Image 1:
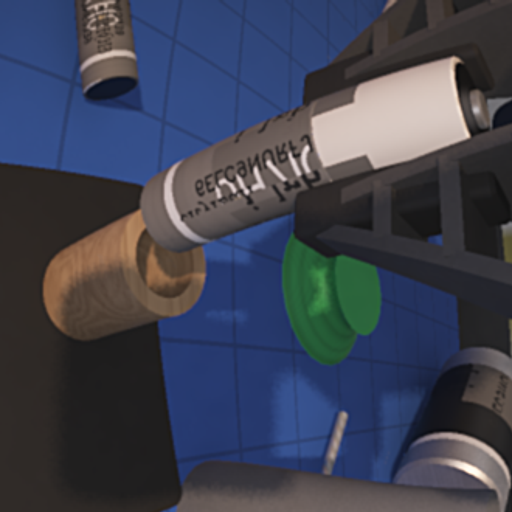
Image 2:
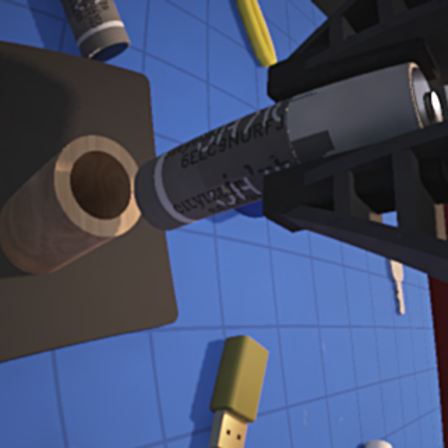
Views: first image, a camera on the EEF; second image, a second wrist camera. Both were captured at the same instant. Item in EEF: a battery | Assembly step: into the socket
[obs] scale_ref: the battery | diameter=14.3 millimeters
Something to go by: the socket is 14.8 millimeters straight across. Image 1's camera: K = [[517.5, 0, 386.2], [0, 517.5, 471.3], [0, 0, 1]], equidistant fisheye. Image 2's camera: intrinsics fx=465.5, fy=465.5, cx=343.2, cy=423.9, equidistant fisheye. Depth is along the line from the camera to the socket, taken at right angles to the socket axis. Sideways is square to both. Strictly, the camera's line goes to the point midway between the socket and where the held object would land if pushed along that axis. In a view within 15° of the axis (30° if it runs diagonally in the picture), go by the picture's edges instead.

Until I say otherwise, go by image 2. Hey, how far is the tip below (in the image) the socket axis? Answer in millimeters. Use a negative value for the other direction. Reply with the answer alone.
7.8

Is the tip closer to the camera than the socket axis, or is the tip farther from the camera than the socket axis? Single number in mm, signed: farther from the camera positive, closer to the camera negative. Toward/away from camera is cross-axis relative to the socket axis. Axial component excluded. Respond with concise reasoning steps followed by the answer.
Image 2: tip at (160, 195), socket at (101, 184)
Image 1: tip at (172, 212), socket at (166, 259)
Let g be the gap along the axis, d the offset away from image 2's camera, and s the offset downward in image 2
s ≈ 7.8 mm
In image 2 it looks 8.1 mm out along the axis: 0.66 g + 0.75 d - 0.05 s = 8.1
In image 1 it looks 3.2 mm out along the axis: 0.71 g - 0.7 d - 0.11 s = 3.2
Solving: g = 9.0 mm, d = 3.4 mm
So: 3.4

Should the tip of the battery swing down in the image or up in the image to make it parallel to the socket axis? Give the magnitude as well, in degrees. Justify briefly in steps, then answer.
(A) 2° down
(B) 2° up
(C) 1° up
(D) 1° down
Tip at (160, 195)
50 mm back along its center line: (428, 109)
If it were straight, that would be at (423, 98)
The difference has a component of 12.0 px down in the image
At about 6.99 px/mm, that's 12.0 / 6.99 = 1.7 mm
Its back end leans asin(1.7 / 50) = 2° that way, so its tip points up in the image
So: A
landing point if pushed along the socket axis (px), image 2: (131, 211)
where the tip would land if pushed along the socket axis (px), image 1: (137, 228)

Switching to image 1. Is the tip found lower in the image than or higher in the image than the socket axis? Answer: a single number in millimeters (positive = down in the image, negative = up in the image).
-7.4

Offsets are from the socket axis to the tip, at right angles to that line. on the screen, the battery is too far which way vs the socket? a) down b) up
b
